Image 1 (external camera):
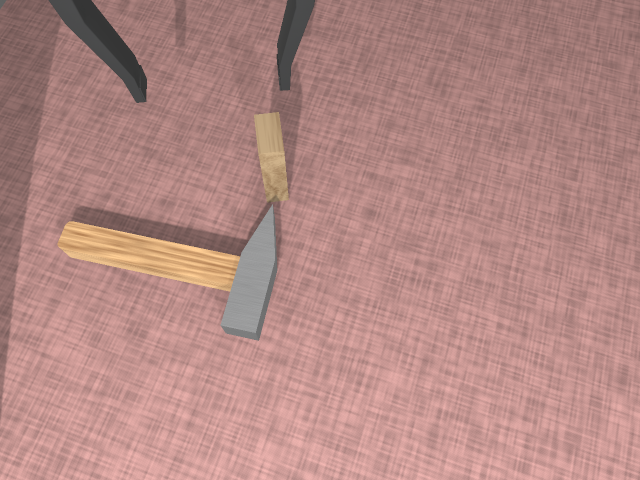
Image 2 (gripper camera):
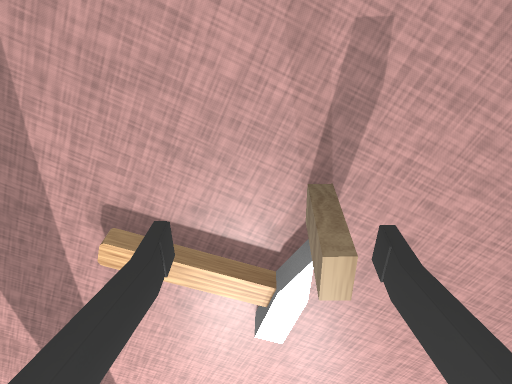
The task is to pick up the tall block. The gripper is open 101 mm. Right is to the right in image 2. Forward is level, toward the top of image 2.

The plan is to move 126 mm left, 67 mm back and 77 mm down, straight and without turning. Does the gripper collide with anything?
Yes

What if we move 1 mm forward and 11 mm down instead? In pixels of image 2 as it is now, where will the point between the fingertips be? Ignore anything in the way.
(272, 225)

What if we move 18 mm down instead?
(272, 219)

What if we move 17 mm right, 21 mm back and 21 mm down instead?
(300, 246)

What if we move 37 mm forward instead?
(275, 174)
